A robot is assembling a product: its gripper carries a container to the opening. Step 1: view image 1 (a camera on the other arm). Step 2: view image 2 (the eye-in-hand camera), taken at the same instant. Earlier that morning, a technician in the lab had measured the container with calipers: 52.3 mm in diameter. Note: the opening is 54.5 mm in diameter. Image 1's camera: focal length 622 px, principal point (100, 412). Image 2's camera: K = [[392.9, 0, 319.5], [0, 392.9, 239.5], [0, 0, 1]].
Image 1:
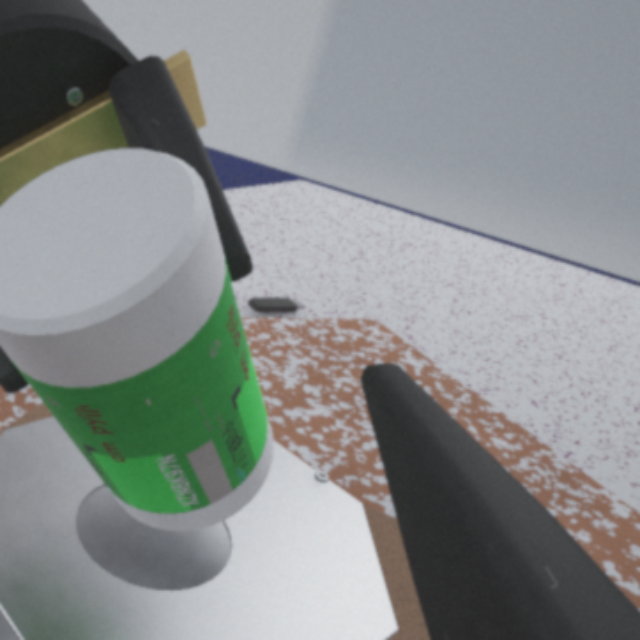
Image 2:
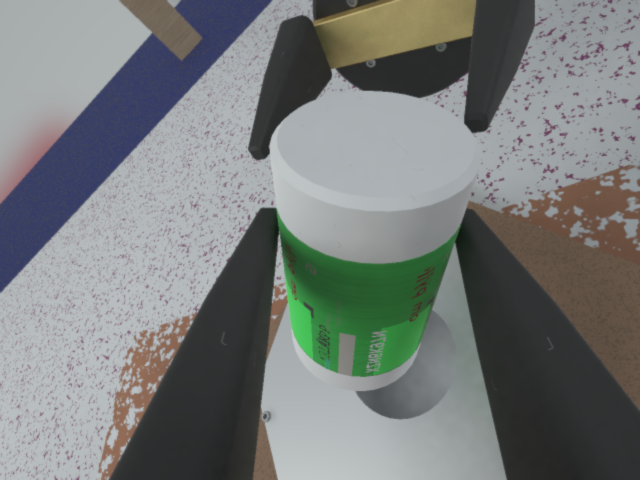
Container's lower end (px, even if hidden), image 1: (188, 455)
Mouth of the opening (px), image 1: (154, 528)
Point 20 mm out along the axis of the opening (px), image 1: (164, 483)
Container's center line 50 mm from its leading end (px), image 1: (140, 357)
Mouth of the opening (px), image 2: (397, 356)
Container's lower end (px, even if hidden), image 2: (355, 331)
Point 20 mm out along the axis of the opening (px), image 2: (379, 345)
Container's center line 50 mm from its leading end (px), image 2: (362, 250)
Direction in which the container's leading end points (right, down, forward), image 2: [0.01, 0.70, 0.72]
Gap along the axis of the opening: 34.0 mm
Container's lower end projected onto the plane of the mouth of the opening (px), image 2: (389, 350)
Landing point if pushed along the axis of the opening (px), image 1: (167, 533)
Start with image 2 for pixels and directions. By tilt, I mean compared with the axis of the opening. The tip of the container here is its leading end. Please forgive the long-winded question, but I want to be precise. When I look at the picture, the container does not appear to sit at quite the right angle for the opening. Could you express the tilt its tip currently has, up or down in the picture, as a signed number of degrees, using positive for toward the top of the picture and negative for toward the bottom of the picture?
-29°
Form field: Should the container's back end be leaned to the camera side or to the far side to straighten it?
The back end should be leaned 20° to the far side.
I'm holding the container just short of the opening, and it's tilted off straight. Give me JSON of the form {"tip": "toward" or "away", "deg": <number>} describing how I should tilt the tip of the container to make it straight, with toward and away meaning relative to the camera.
{"tip": "toward", "deg": 20}
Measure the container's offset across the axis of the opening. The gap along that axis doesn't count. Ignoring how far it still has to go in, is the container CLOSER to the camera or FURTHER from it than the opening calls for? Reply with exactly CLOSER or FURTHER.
FURTHER
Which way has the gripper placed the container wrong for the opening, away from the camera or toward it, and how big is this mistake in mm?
Away from the camera, 5.1 mm.
